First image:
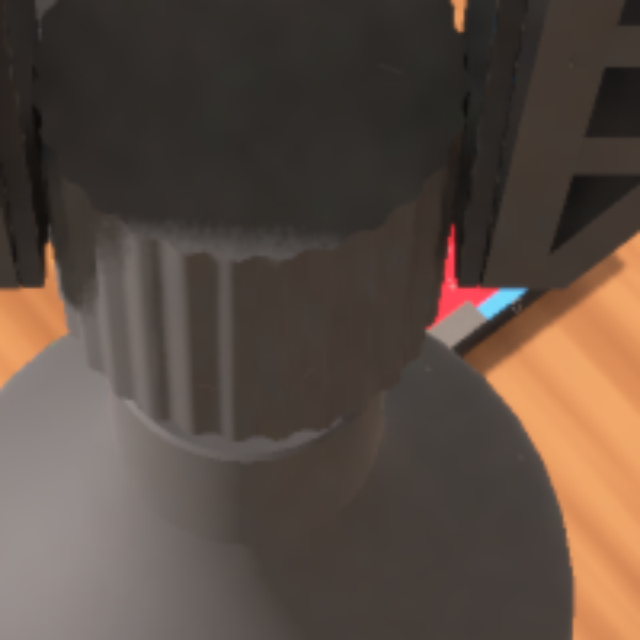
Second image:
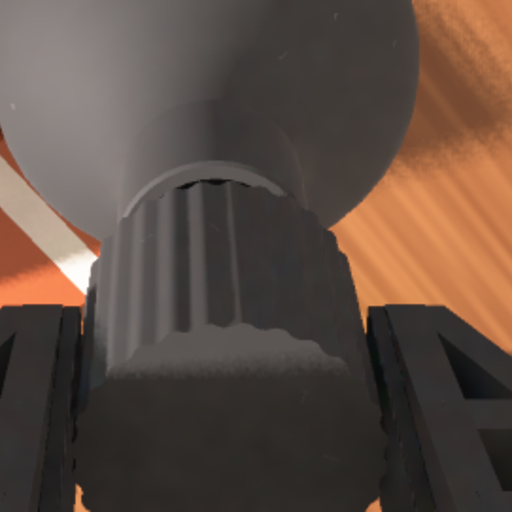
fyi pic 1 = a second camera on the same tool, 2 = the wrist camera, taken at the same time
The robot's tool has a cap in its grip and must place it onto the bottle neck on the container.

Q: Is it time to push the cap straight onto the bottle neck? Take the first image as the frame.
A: Yes. It's lined up and straight, so slide it straight on.
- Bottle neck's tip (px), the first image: (246, 328)
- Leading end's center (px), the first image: (250, 267)
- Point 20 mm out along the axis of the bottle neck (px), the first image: (246, 128)
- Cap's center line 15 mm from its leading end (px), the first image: (250, 107)
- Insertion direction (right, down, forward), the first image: [0.00, 0.47, 0.88]
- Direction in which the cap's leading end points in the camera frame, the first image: [0.00, 0.47, 0.88]
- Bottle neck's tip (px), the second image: (214, 250)
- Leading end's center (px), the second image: (220, 300)
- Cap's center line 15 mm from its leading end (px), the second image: (227, 427)
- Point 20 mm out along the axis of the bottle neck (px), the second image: (223, 407)
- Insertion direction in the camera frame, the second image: [0.00, -0.37, 0.93]
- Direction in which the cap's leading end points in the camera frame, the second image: [0.00, -0.37, 0.93]
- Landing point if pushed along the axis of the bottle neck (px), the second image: (217, 252)
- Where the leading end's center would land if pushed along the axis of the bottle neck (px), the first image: (250, 330)
